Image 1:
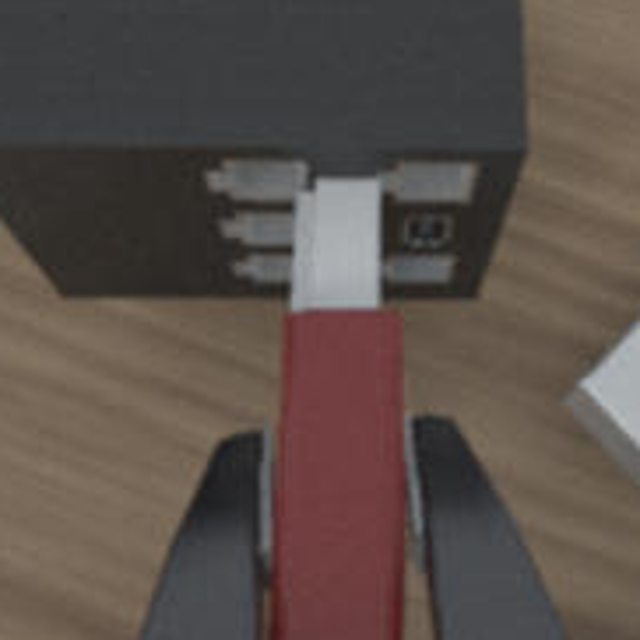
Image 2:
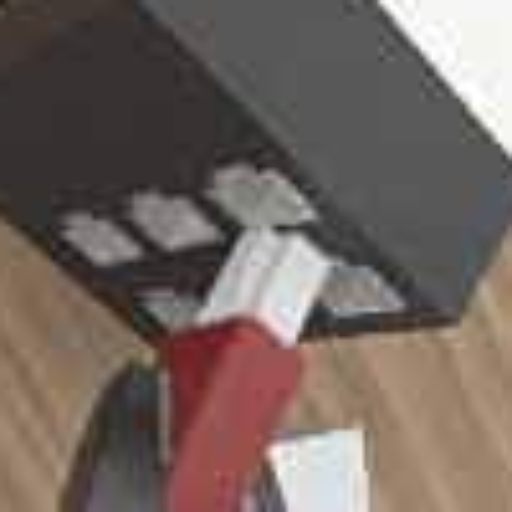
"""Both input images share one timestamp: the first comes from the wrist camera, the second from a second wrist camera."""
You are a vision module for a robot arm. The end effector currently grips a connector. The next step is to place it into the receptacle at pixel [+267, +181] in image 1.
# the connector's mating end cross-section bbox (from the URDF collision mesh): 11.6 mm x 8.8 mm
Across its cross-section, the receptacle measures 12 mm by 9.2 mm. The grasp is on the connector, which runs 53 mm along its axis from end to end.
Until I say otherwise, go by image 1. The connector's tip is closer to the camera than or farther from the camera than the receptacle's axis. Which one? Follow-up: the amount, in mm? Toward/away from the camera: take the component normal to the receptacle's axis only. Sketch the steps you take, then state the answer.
Image 1: leading end at (348,199), receptacle at (267,181)
Image 2: leading end at (282,255), receptacle at (261,203)
Let g be the gap along the axis, d the offset away from image 1's camera, and s the offset to the right in image 1
s ≈ 8.9 mm
In image 1 it looks 1.7 mm out along the axis: 0.95 g + 0.3 d - 0.01 s = 1.7
In image 2 it looks 5.9 mm across the axis (right is positive): -0.51 d + 0.86 s = 5.9
Solving: g = 0.8 mm, d = 3.4 mm
Answer: farther, 3.4 mm
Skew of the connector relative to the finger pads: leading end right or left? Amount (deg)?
right, 5°
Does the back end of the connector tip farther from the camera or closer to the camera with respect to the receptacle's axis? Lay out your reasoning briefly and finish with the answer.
If it were straight, the connector would be seen about 73° from end-on
It's seen about 67° from end-on
Its back end leans 73 - 67 = 6° closer to the camera, so its leading end points farther from the camera
Answer: closer
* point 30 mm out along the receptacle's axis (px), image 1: (250,479)
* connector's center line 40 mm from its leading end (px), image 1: (338,600)
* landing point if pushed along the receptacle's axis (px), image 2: (285,251)
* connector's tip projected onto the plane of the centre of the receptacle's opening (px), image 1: (348,192)
